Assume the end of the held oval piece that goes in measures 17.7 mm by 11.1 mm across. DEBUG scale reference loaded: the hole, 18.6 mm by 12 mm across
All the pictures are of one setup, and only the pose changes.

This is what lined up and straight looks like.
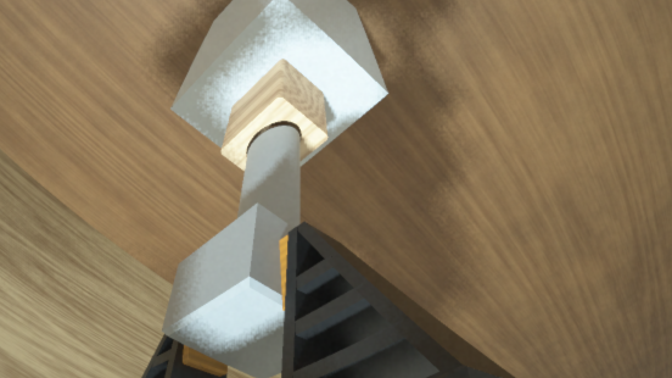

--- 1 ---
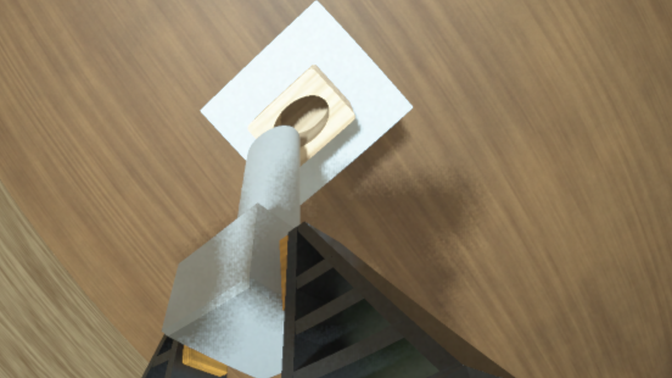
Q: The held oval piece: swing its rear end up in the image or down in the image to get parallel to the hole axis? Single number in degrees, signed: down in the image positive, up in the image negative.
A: -21
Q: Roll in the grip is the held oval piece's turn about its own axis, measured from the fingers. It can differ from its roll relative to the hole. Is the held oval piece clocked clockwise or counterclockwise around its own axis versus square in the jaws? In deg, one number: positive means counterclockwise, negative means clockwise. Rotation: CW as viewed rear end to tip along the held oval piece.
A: 0
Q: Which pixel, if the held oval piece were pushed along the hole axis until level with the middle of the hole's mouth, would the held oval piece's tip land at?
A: [274, 144]

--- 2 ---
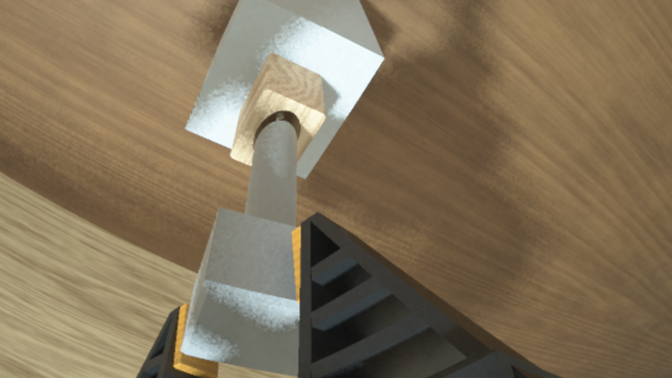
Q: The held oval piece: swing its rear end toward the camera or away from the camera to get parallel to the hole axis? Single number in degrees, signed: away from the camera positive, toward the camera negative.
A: 0
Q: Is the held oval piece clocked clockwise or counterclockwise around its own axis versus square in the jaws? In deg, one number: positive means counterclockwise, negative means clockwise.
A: +25
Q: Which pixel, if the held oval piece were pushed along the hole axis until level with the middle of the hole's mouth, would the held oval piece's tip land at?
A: [275, 137]

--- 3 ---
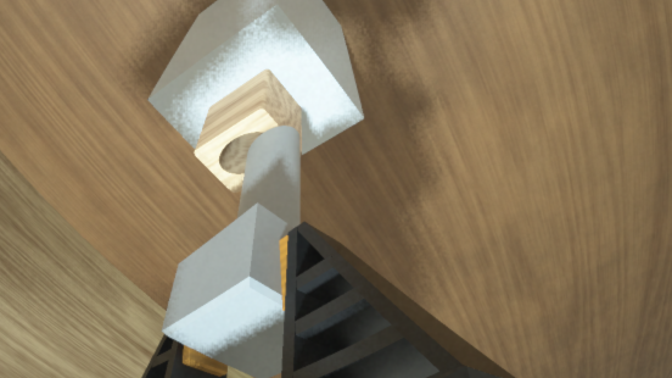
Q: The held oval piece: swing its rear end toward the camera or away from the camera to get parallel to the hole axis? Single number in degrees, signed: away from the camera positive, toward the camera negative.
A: 0
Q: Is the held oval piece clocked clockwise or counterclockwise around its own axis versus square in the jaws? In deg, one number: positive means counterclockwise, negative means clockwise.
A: 0
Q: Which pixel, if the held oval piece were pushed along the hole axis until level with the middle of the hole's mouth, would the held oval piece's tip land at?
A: [273, 146]

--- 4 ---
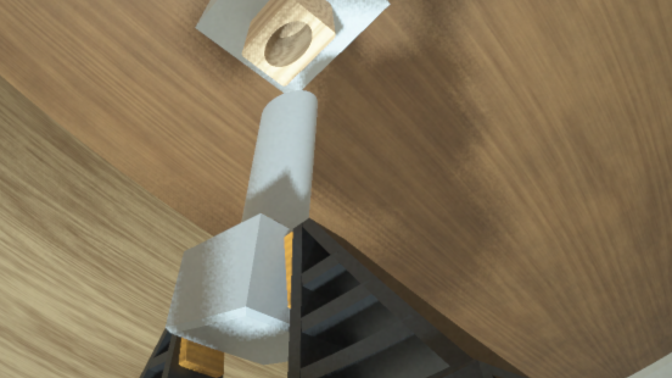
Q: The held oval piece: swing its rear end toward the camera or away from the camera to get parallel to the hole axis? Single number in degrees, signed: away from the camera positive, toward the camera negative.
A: -11
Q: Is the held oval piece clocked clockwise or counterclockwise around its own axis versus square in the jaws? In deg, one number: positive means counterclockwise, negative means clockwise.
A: +1
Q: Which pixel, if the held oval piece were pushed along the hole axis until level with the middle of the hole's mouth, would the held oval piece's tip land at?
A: [292, 53]

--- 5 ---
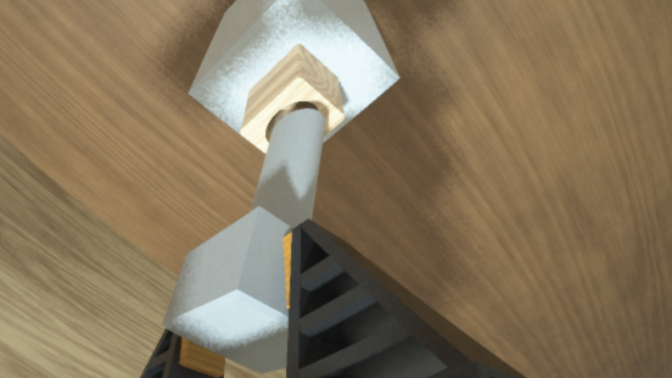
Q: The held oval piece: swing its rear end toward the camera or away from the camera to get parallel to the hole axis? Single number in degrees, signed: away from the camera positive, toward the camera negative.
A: -7
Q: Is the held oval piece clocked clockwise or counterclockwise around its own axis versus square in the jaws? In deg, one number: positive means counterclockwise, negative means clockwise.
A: +2
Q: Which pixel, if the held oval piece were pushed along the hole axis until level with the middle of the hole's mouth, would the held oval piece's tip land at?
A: [298, 112]

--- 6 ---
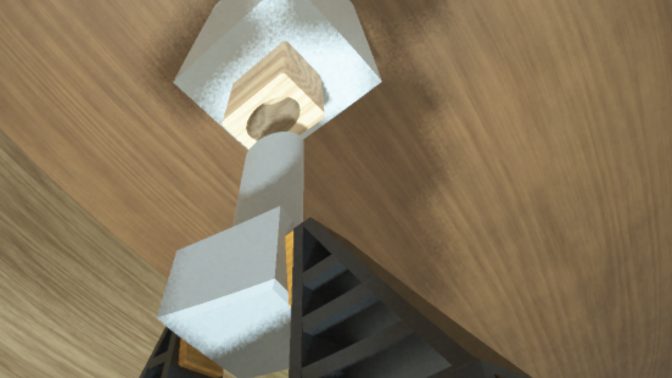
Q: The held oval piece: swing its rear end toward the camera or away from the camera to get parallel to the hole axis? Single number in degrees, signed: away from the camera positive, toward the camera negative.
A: +1
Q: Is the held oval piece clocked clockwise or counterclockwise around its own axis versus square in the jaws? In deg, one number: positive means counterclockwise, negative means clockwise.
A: -14
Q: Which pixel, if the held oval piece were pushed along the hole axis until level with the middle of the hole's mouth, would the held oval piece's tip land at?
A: [276, 129]

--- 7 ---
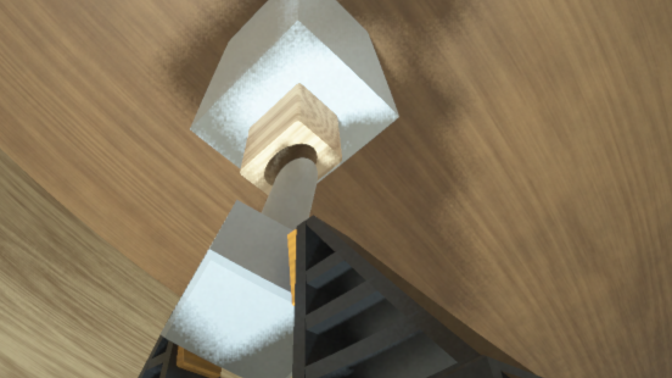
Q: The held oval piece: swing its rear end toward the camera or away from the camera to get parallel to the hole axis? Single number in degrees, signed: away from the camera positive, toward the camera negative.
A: +11
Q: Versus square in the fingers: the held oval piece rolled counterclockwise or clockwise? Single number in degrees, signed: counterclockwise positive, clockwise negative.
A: +17
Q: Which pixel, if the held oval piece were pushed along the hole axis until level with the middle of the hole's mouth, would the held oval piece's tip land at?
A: [295, 172]
